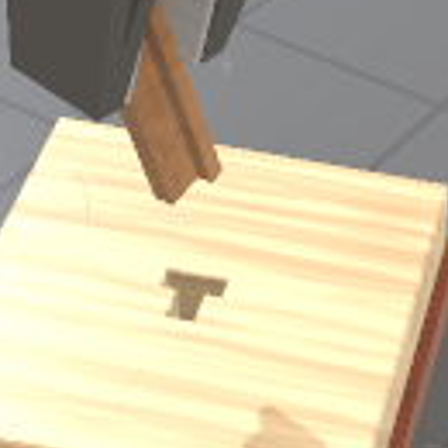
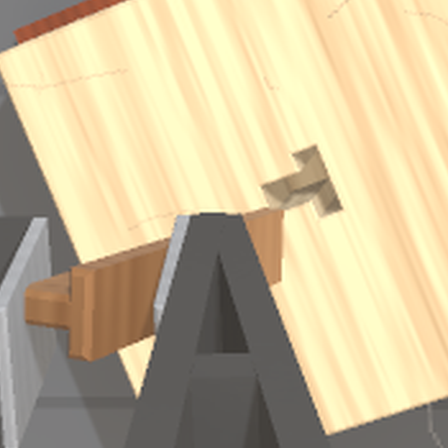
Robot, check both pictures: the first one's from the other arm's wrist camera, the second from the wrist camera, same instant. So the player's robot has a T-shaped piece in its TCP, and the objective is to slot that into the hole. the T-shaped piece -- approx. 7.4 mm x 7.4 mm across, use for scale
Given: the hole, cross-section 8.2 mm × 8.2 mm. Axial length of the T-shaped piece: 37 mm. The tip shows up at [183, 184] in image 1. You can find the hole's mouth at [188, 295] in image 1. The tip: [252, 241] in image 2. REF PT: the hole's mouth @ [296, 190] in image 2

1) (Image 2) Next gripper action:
Swing the T-shaped piece's rear end 12° right and 8° down in the image, pivoting on its tip. Turn it 22° counterclockwise, as seen from its rear end. Then push it straight in.
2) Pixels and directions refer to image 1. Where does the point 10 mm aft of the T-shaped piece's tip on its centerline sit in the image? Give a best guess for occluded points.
[161, 129]
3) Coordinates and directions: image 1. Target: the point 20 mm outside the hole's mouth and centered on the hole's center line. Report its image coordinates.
[184, 181]
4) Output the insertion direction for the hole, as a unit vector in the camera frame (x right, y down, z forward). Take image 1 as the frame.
[-0.05, 0.72, 0.69]
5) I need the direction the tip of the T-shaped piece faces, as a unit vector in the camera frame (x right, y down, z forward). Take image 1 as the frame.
[0.18, 0.64, 0.74]
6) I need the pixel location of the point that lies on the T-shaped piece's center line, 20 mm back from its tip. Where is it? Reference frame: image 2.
[154, 275]
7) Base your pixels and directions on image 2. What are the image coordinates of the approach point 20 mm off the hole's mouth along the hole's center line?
[253, 243]
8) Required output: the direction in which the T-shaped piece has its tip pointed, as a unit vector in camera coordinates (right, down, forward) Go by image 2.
[0.41, 0.03, 0.91]
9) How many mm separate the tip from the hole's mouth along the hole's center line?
19.6 mm
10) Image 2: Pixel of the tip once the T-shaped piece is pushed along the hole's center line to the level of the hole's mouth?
[295, 189]
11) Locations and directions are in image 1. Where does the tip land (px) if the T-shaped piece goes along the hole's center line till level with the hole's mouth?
[187, 296]
